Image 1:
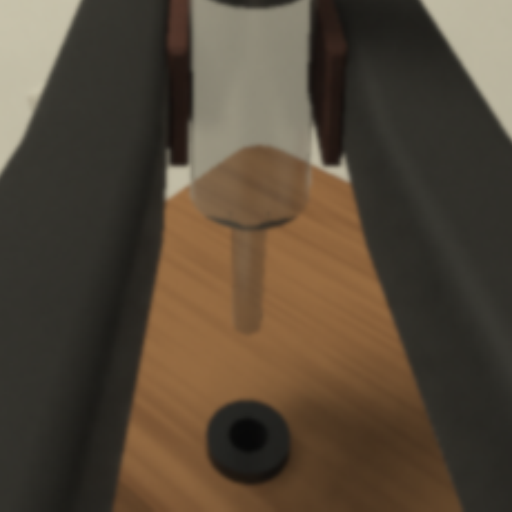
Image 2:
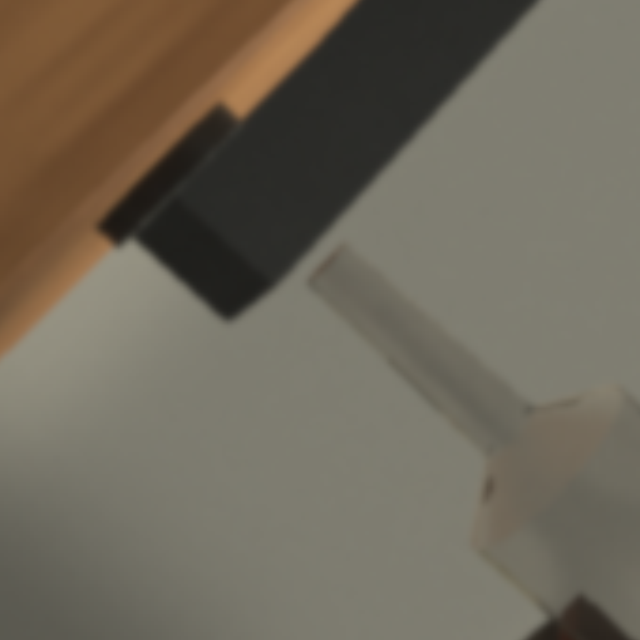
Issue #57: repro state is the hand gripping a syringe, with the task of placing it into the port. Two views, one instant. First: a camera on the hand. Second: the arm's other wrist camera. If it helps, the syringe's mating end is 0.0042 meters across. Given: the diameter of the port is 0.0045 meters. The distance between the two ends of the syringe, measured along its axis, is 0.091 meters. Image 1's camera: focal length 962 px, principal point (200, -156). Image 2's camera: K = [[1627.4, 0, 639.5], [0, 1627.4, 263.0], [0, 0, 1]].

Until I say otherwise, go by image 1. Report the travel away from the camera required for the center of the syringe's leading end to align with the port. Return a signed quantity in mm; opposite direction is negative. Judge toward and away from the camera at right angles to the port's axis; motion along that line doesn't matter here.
-7
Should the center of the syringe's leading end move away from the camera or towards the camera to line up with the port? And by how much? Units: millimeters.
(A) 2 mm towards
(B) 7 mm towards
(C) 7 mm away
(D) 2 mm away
B
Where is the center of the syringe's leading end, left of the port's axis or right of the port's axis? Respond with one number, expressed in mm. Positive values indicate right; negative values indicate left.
0
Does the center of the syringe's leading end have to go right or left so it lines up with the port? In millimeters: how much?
0 mm
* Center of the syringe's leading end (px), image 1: (247, 323)
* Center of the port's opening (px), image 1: (248, 434)
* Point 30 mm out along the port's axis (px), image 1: (252, 206)
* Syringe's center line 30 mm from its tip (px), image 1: (251, 94)
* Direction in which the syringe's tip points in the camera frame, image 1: [0.00, 0.96, 0.28]
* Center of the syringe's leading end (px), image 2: (326, 262)
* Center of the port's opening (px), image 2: (181, 185)
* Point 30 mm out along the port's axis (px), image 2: (580, 549)
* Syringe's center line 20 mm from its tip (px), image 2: (569, 486)
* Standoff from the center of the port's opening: 9 mm
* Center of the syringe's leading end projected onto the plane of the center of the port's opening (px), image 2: (212, 157)
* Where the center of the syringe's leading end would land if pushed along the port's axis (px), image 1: (246, 384)
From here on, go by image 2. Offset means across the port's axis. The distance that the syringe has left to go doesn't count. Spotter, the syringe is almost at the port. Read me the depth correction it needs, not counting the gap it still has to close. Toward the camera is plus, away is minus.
+7 mm
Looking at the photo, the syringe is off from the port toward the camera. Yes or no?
No
